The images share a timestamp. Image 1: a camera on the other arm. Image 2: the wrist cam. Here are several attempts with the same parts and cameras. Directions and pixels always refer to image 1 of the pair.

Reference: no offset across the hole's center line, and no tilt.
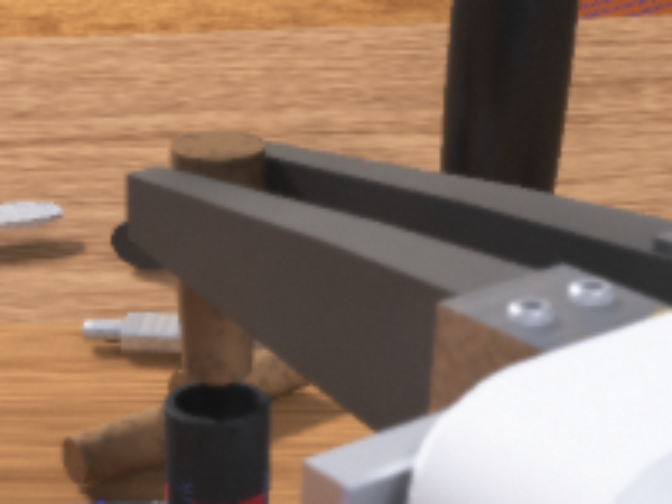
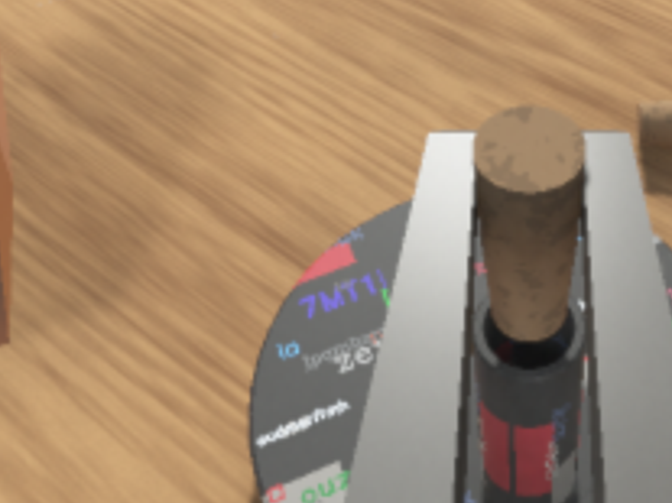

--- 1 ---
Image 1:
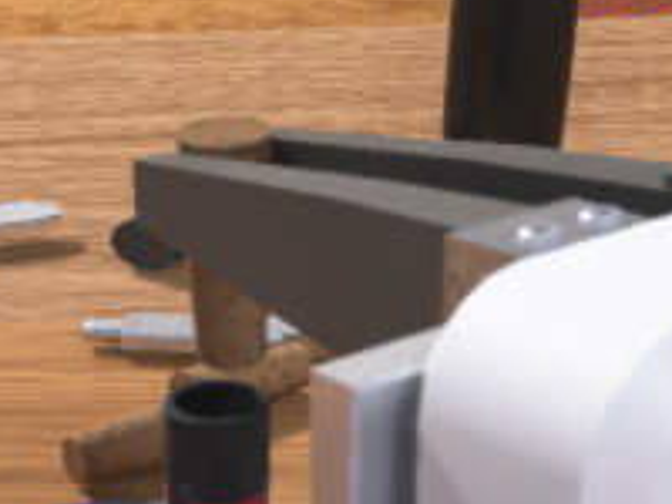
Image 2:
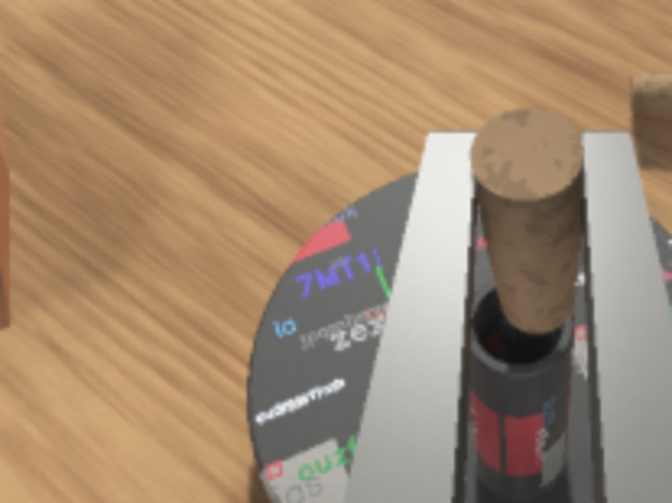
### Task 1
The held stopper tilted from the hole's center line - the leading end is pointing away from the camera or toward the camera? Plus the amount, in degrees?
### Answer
away, 1°
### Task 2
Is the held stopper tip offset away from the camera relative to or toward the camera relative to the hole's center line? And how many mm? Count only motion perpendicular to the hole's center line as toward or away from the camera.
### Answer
away, 1.7 mm

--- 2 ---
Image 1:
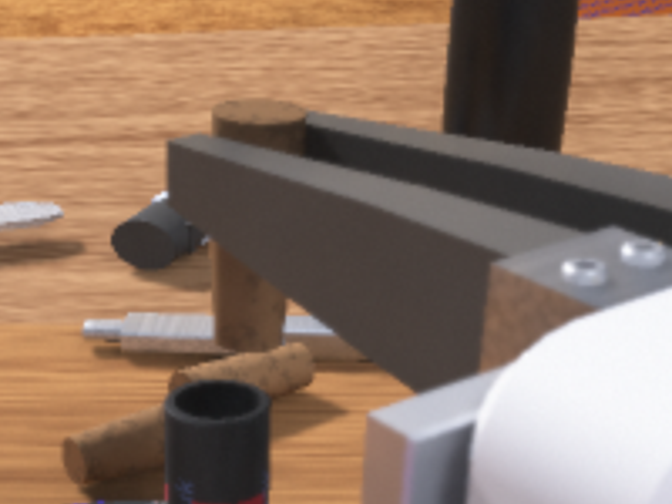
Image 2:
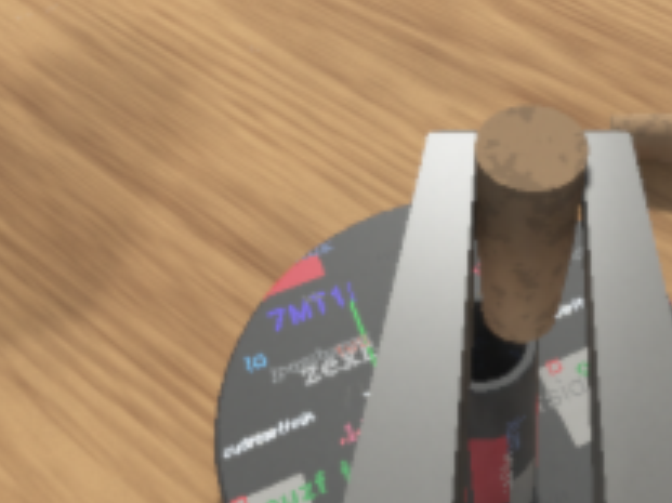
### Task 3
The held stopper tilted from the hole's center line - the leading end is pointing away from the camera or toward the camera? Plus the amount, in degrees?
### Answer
toward, 2°
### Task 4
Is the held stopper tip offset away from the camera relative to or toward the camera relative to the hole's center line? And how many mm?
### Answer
away, 3.1 mm

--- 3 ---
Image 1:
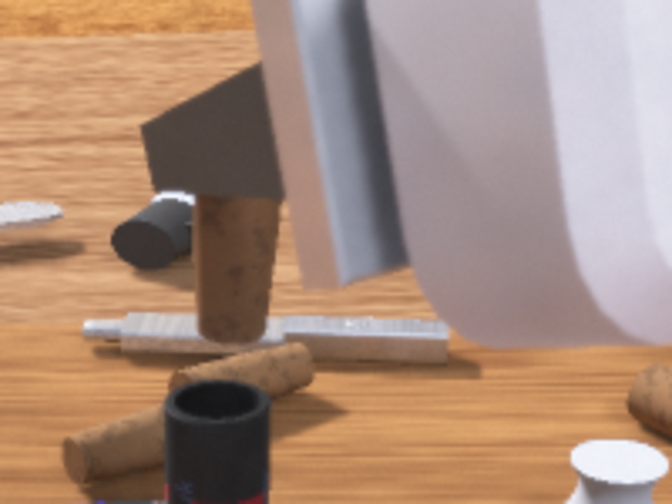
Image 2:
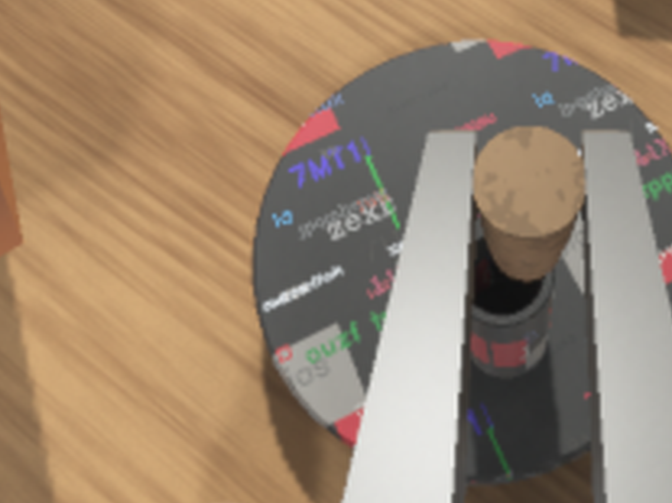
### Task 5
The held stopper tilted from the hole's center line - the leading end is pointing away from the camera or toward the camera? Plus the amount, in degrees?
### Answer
away, 2°
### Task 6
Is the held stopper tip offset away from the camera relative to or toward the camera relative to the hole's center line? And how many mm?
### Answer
away, 3.4 mm

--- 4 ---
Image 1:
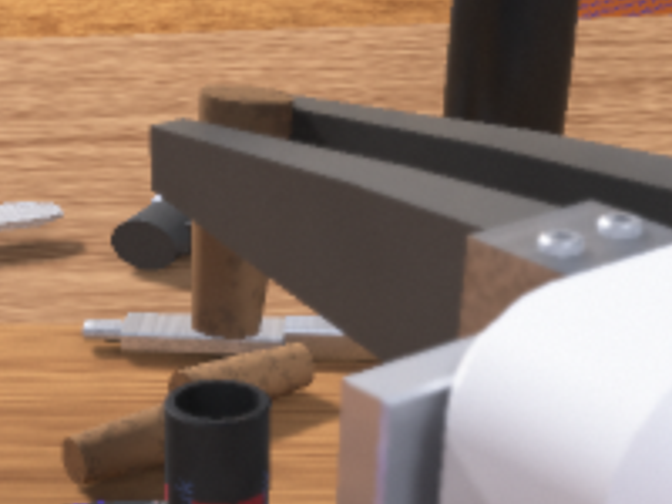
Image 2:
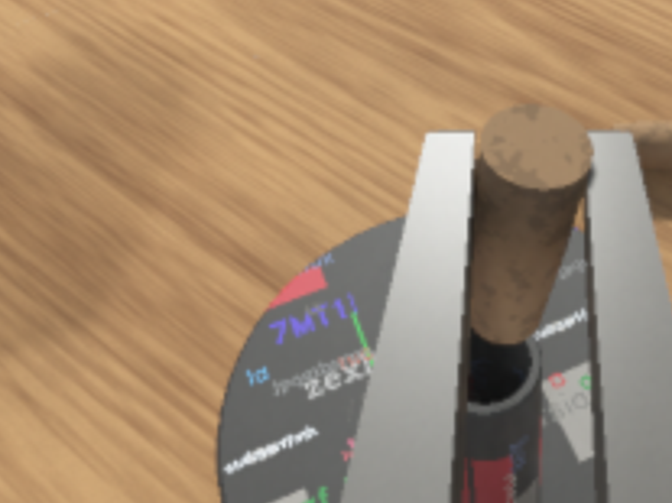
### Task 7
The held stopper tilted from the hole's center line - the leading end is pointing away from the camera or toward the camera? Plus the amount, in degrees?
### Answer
toward, 6°
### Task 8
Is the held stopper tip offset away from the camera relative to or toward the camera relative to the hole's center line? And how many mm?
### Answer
away, 3.0 mm
